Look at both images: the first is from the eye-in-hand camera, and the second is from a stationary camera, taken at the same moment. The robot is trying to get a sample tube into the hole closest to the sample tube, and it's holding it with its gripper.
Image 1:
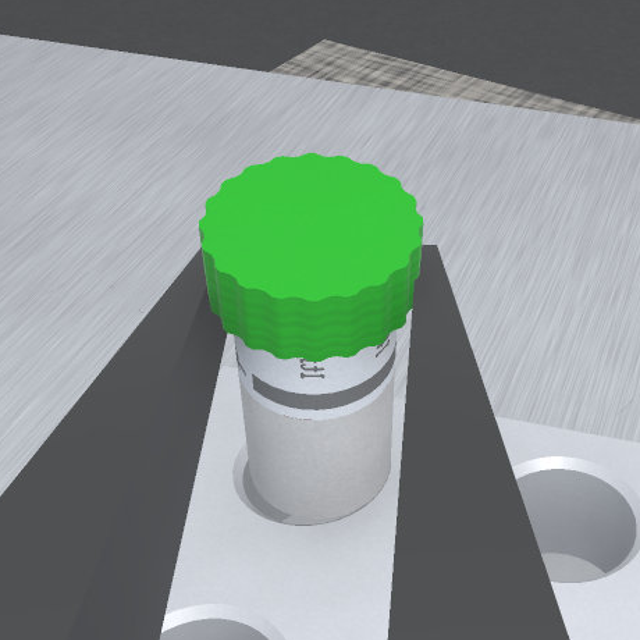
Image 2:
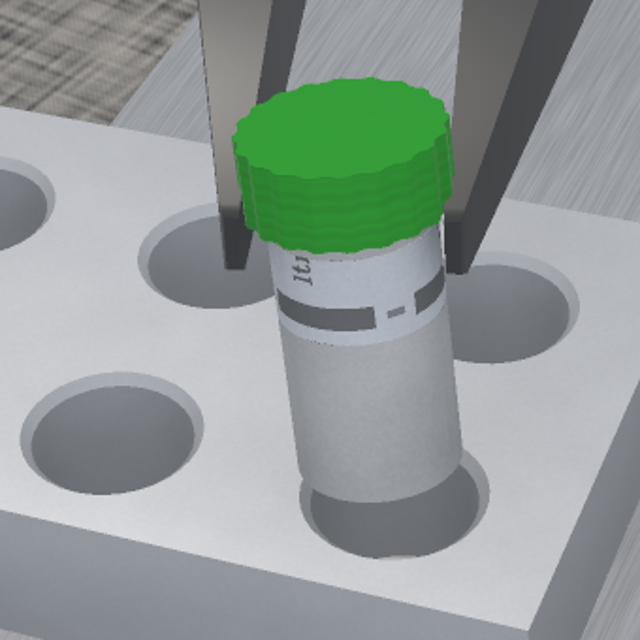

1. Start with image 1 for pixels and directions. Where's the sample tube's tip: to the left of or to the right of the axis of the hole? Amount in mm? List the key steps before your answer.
Tip at (320, 462), hole at (312, 465)
Gap along the axis ≈ 4.3 mm
Pushed straight in, it lands at (322, 477)
Its miss has a component of 8.6 px right
Scale that way ≈ 5.01 px/mm
Offset = 8.6 / 5.01 = 1.7 mm
So: right, 1.7 mm
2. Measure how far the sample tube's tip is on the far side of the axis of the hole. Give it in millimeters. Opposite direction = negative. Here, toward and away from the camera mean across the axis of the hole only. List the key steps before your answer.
Image 1: tip at (320, 462), hole at (312, 465)
Image 2: tip at (380, 460), hole at (394, 493)
Let g be the gap along the axis, d the offset away from image 1's camera, and s the offset to the right in image 1
s ≈ 1.7 mm
In image 1 it looks 0.4 mm out along the axis: 0.7 g + 0.71 d = 0.4
In image 2 it looks 5.5 mm out along the axis: 0.74 g - 0.67 d - 0.05 s = 5.5
Solving: g = 4.3 mm, d = -3.6 mm
So: -3.6
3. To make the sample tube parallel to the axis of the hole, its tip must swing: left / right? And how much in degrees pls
right, 3°
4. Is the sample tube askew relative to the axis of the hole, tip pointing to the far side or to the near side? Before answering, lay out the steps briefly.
Tip at (320, 462)
50 mm back along its center line: (314, 282)
If it were straight, that would be at (297, 254)
The difference has a component of 26.9 px to the near side
At about 3.41 px/mm, that's 26.9 / 3.41 = 7.9 mm
Its upper end leans asin(7.9 / 50) = 9° that way, so its tip points to the far side
So: far side
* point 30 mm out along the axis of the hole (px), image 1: (298, 351)
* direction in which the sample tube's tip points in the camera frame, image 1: [-0.07, 0.70, 0.71]
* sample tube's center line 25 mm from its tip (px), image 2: (365, 333)
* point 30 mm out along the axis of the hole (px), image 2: (387, 356)
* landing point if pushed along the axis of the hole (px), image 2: (381, 479)
